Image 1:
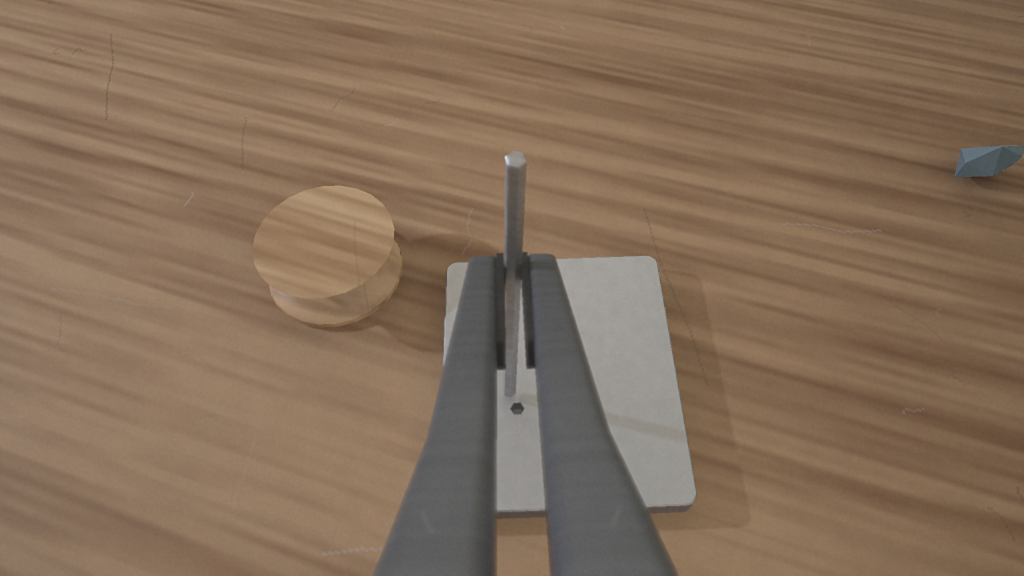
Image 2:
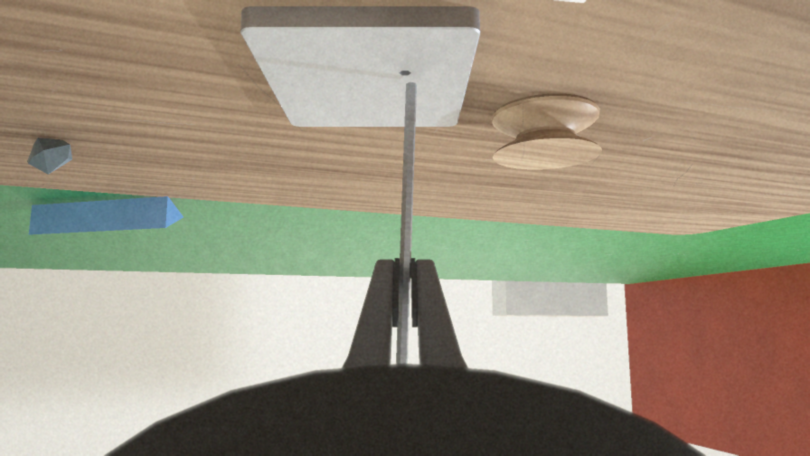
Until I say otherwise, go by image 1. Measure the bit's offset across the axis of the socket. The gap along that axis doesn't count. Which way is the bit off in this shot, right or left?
It's off to the left.
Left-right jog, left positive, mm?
-1.7 mm
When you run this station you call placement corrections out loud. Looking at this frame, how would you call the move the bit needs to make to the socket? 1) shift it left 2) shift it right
2
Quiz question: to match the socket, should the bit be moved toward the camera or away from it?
Toward it
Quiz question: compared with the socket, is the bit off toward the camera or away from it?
Away from it
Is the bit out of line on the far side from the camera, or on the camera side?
On the far side from the camera, 3.6 mm.
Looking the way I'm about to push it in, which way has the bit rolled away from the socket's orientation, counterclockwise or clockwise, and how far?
Clockwise, 17.3°.
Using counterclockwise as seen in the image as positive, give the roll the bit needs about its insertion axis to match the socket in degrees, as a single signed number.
17.3
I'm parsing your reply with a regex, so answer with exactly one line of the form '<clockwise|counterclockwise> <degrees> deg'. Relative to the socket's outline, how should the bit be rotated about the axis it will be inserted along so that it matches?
counterclockwise 17.3 deg
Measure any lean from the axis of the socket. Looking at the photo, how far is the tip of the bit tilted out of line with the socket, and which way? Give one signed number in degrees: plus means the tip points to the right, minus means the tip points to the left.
-1.9°
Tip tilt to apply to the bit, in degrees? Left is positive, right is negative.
-1.9°
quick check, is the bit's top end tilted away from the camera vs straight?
no
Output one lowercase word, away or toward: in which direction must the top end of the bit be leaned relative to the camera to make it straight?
away
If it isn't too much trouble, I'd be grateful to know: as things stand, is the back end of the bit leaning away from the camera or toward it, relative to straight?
Toward
